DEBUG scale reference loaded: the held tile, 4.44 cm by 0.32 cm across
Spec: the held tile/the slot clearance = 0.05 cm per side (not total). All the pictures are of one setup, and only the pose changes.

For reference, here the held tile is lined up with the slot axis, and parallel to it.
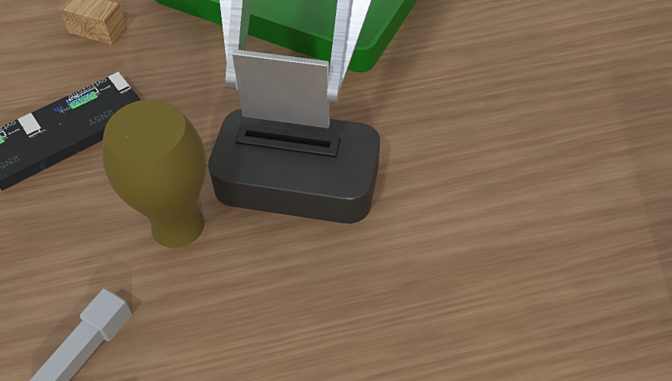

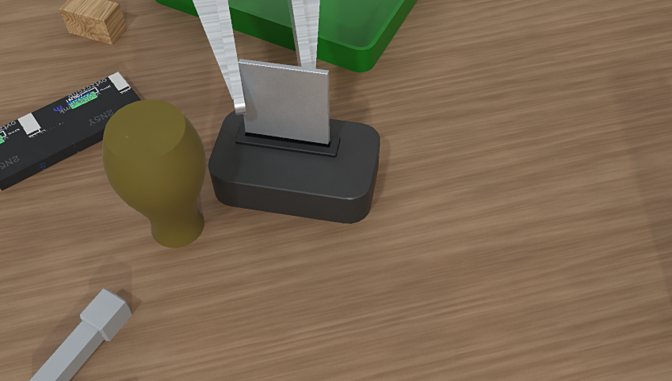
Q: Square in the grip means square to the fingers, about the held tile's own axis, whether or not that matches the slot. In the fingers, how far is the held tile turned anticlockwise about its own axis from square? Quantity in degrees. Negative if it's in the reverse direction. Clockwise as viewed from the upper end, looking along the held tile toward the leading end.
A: -25

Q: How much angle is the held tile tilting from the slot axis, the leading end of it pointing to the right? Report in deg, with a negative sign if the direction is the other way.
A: -2

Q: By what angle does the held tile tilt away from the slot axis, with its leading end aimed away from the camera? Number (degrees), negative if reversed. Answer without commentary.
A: -10

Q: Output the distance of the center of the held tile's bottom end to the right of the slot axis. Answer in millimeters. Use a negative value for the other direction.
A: 0

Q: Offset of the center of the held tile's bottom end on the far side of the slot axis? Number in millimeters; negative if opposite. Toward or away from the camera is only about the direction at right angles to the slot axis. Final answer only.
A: 0

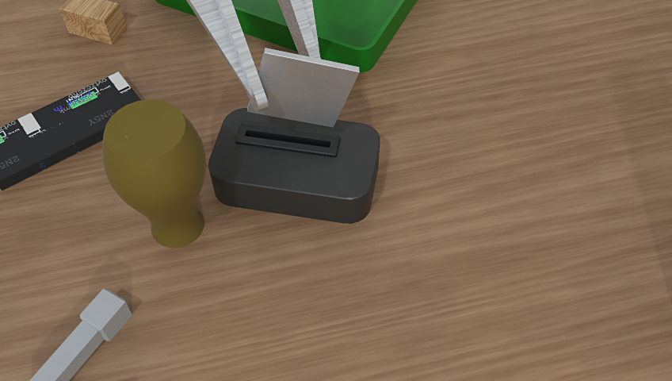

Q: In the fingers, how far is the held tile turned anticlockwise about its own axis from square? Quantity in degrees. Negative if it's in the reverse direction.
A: -29

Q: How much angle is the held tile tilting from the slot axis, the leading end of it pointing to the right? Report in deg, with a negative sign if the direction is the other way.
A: -17

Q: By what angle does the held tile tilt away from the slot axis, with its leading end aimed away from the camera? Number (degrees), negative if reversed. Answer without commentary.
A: +5

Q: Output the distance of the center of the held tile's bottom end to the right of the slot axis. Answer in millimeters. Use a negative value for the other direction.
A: +3

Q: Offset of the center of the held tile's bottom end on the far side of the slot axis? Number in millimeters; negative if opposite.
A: 0

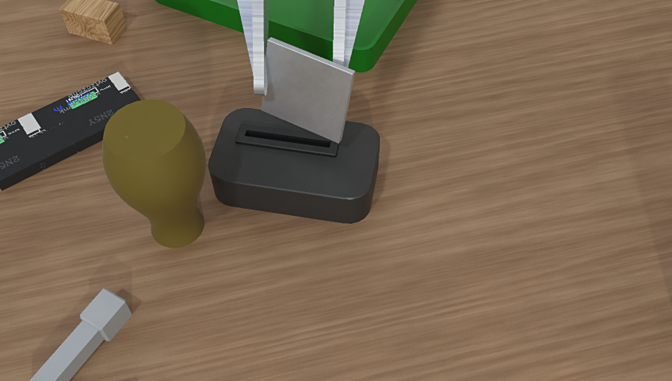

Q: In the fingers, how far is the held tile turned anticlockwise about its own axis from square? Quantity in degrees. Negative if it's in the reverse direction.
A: -22

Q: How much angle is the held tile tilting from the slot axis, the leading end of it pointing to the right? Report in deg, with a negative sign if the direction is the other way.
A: -9

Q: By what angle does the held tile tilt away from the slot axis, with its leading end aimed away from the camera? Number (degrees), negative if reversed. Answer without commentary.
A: -7

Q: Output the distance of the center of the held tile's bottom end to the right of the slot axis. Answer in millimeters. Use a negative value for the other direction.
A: +7

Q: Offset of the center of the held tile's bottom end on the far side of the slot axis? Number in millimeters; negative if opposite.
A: -2

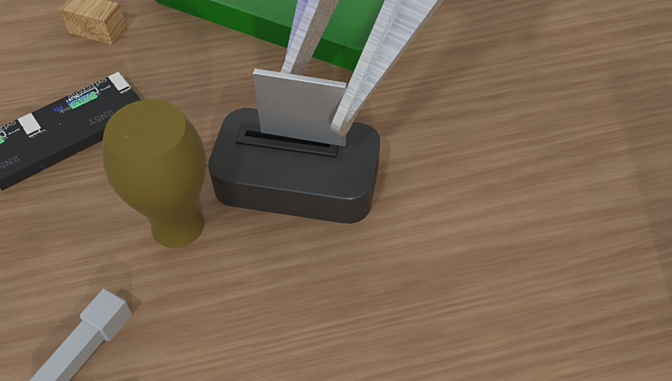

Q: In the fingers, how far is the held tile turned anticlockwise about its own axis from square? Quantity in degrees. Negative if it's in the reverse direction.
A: +24

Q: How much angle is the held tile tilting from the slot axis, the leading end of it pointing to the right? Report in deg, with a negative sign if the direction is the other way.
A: 0

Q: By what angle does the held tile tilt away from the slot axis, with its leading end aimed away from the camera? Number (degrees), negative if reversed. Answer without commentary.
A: 0

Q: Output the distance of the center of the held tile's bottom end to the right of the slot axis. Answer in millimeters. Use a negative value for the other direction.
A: +8

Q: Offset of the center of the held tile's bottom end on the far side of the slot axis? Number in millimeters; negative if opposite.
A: -3

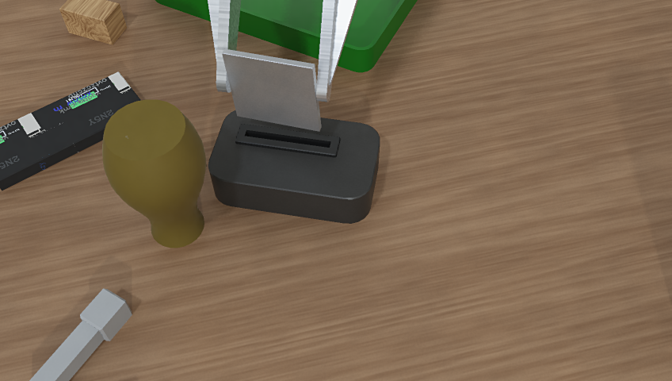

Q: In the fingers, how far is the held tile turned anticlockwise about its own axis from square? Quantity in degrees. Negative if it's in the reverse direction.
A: -6

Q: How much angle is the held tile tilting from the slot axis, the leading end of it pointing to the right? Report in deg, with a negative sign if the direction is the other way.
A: +3

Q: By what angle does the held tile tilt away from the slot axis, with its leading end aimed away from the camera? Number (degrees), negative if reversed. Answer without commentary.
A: -1

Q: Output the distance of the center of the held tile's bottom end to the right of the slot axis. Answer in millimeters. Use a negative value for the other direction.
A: -4

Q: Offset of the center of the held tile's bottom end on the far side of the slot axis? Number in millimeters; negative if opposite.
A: +1

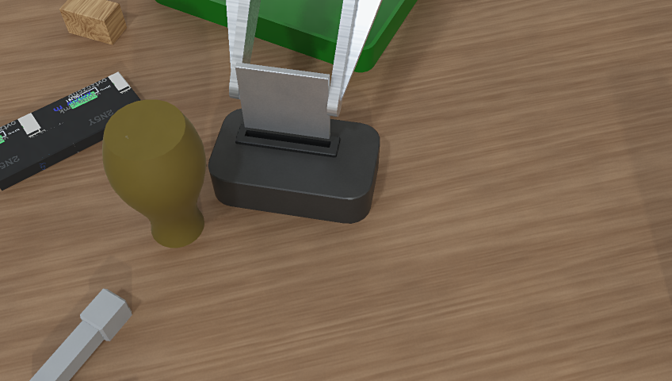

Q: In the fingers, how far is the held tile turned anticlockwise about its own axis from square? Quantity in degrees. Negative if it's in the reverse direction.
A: +3

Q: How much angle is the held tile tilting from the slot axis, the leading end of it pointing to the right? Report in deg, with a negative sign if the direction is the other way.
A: 0

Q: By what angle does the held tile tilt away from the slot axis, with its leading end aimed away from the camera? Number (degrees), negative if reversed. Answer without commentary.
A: 0

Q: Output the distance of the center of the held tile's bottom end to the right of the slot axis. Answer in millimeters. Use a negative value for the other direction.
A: 0

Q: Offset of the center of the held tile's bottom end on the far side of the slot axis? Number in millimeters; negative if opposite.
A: 0

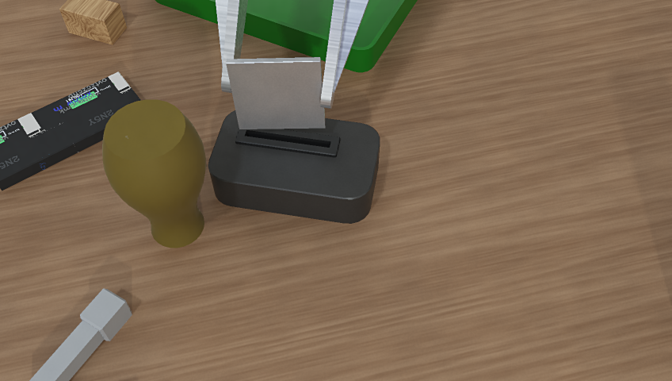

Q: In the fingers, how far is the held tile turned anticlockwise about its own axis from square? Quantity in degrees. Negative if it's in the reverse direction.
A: +9

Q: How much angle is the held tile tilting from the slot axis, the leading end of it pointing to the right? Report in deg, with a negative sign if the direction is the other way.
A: +2

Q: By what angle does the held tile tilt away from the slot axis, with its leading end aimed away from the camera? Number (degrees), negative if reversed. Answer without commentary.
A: -6

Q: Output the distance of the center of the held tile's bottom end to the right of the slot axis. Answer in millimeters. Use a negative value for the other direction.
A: -2

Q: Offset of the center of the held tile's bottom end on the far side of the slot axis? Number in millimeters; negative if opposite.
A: +2
